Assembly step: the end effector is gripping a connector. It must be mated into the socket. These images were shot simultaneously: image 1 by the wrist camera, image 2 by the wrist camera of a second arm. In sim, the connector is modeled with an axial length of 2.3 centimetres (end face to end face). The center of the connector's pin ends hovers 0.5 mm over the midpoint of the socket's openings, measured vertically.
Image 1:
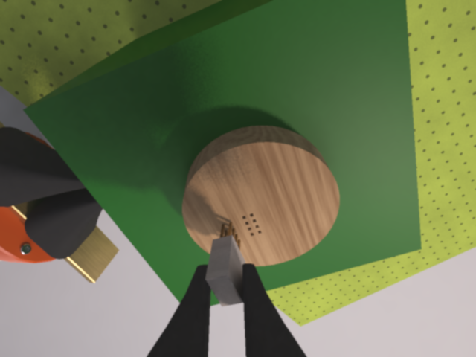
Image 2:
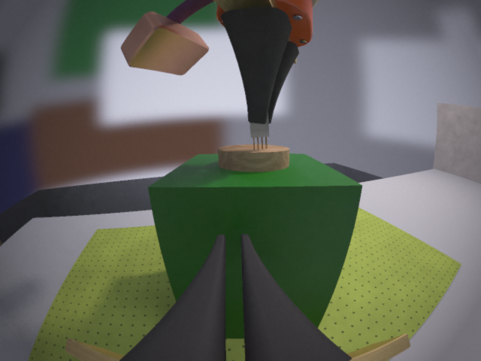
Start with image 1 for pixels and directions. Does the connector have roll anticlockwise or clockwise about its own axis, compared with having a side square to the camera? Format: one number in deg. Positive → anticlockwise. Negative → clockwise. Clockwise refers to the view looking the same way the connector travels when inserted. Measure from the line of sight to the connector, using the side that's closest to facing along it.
26

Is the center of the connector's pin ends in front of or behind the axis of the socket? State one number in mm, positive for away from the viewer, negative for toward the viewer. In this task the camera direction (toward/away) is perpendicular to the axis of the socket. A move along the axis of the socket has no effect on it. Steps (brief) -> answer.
Image 1: tip at [231, 232], socket at [251, 225]
Image 2: tip at [260, 148], socket at [259, 148]
Let g be the gap along the axis, d the offset away from image 1's camera, and s the offset to the right in image 1
s ≈ -6.6 mm
In image 1 it looks 1.7 mm out along the axis: 0.67 g + 0.74 d + 0.04 s = 1.7
In image 2 it looks -0.3 mm out along the axis: 0.99 g - 0.03 d + 0.11 s = -0.3
Solving: g = 0.5 mm, d = 2.2 mm
So: 2.2

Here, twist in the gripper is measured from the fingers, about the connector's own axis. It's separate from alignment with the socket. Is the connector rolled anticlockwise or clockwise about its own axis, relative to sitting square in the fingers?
Anticlockwise

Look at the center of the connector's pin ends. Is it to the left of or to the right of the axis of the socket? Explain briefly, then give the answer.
Tip at [231, 232], socket at [251, 225]
Gap along the axis ≈ 0.5 mm
Pushed straight in, it lands at [231, 231]
Its miss has a component of 20.7 px to the left
Scale that way ≈ 3.13 px/mm
Offset = 20.7 / 3.13 = 6.6 mm
So: Left
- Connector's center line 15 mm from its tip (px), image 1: [227, 269]
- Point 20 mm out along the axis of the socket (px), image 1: [257, 276]
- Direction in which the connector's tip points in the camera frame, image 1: [0.06, -0.52, 0.85]
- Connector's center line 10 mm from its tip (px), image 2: [259, 132]
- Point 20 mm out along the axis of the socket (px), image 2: [259, 118]
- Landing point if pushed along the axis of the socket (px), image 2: [260, 149]

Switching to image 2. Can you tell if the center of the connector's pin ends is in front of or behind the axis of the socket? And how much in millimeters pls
6.9 mm in front
